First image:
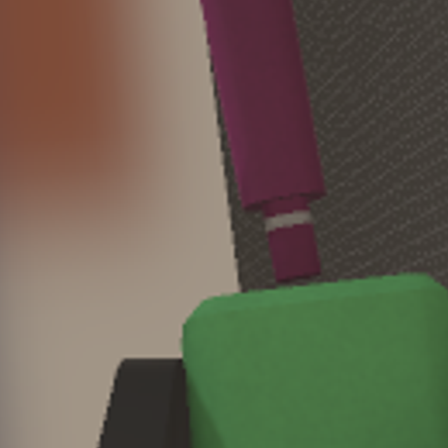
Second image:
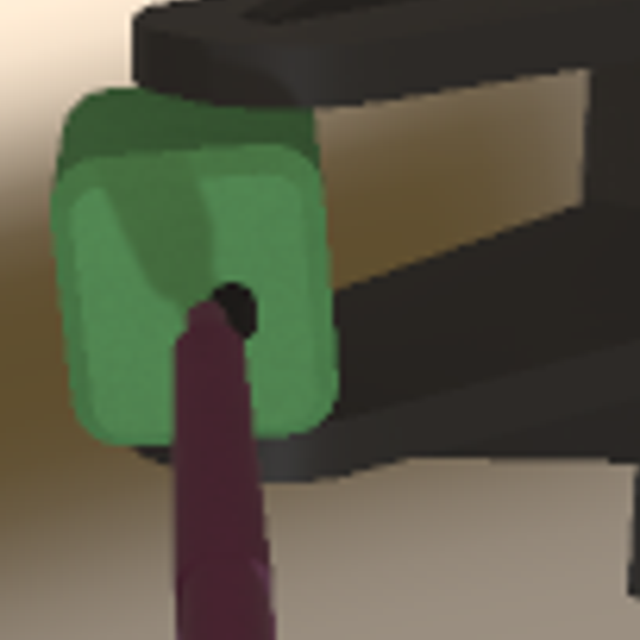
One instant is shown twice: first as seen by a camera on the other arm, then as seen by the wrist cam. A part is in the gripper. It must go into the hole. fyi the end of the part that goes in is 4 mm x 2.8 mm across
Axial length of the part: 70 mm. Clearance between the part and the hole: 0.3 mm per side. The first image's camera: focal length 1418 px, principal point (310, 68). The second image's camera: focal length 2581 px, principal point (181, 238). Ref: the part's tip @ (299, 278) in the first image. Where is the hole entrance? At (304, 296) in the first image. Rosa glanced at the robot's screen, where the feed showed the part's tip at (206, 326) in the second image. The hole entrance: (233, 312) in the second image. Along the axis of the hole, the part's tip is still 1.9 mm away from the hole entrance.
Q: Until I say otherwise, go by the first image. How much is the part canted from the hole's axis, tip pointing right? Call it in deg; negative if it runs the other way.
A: +3.2

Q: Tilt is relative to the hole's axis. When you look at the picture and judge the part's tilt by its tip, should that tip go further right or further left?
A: The tip should go further left.

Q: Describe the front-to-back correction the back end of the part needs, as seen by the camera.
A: Leaning away from the camera

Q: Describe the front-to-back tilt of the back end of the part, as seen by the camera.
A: Leaning toward the camera

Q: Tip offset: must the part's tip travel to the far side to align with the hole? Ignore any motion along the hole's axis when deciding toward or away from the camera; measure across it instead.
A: no

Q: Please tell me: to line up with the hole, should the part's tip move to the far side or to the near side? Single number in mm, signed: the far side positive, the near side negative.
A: -1.8

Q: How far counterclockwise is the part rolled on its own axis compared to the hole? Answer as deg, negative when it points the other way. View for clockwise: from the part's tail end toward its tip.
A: -3.5
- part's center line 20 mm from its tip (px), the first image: (256, 54)
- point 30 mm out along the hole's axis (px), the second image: (235, 523)
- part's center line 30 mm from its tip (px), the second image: (221, 568)
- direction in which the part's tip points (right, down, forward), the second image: [-0.02, -0.42, 0.91]
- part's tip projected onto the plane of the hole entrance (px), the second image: (206, 315)
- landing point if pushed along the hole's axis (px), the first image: (302, 300)

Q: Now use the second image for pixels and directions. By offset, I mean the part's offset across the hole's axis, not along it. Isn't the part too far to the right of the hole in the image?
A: No

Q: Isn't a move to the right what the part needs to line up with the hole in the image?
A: Yes
